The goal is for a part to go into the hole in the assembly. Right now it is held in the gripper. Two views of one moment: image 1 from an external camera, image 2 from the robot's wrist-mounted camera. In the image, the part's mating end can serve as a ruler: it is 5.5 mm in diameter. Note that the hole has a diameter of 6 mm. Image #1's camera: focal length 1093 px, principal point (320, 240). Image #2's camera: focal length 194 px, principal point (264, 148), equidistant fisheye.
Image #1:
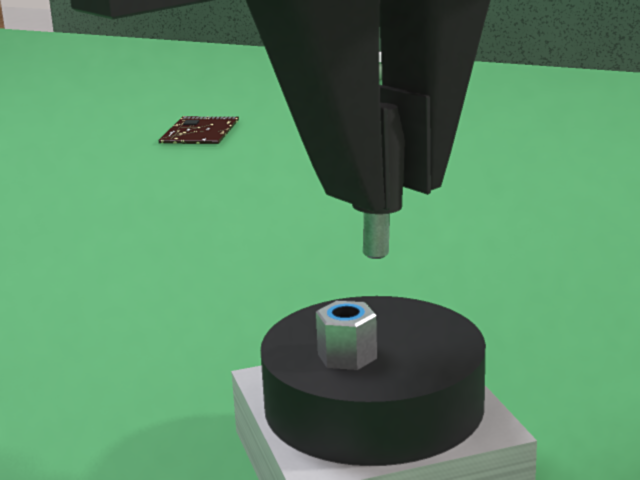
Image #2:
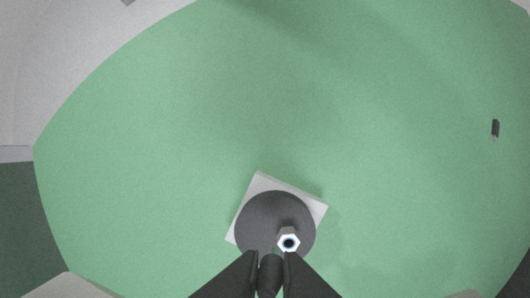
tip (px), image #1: (375, 255)
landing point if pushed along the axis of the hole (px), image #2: (274, 240)

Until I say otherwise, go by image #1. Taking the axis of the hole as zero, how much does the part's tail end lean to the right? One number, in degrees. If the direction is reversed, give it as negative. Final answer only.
3

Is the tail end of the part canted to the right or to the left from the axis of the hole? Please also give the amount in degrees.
right, 3 degrees
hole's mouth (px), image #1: (345, 312)
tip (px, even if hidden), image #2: (274, 250)
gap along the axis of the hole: 11.0 mm
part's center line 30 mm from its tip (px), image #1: (380, 116)
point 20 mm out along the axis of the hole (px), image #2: (290, 263)
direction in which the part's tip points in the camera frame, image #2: [0.13, -0.01, 0.99]
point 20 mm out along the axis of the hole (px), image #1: (342, 224)
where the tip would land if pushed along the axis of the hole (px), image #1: (376, 303)

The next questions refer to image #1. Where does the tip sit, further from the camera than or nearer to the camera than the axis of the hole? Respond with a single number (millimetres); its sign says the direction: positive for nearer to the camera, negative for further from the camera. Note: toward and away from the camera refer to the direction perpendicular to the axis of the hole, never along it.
-3.9

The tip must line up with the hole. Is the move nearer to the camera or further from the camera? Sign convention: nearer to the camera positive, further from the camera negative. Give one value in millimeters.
3.9
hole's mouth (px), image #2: (288, 243)
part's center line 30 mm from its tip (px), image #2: (267, 291)
